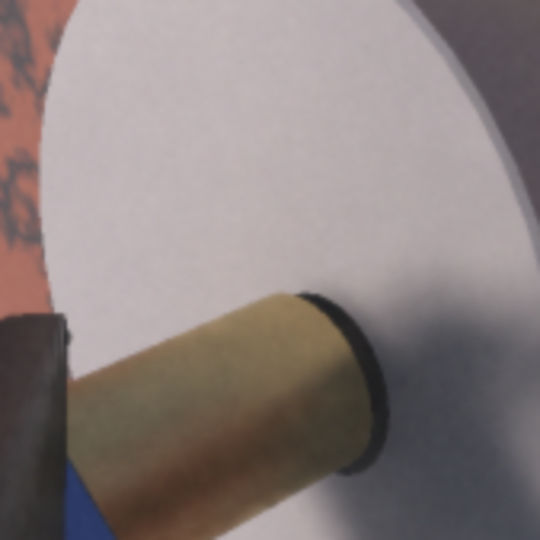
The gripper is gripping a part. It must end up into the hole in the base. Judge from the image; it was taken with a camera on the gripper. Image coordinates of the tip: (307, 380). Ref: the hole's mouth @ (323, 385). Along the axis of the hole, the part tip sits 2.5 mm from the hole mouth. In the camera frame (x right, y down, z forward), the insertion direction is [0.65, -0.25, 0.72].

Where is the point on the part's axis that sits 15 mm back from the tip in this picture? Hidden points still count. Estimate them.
(196, 436)
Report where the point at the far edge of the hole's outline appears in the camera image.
(272, 403)
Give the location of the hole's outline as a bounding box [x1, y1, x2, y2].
[263, 293, 388, 475]
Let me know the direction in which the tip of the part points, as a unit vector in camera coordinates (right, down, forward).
[0.65, -0.36, 0.67]
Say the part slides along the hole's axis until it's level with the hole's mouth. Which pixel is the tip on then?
(325, 374)
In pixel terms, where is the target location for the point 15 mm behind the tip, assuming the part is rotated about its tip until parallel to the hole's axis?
(194, 421)
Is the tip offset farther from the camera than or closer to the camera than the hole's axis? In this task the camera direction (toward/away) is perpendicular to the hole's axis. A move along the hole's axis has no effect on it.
Closer
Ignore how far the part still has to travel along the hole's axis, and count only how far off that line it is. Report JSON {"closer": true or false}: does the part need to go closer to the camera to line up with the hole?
{"closer": false}
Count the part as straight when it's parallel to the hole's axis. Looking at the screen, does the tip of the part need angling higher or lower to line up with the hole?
Lower
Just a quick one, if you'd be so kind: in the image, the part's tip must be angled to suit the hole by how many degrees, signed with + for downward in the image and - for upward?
+6°
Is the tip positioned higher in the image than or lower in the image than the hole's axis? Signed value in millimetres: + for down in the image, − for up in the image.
-1.1
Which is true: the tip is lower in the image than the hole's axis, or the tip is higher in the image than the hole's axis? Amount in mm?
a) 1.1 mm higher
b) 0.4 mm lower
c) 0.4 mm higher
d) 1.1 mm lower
a
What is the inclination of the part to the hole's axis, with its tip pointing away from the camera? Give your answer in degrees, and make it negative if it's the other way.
-4
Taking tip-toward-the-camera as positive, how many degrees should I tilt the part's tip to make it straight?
-4 degrees
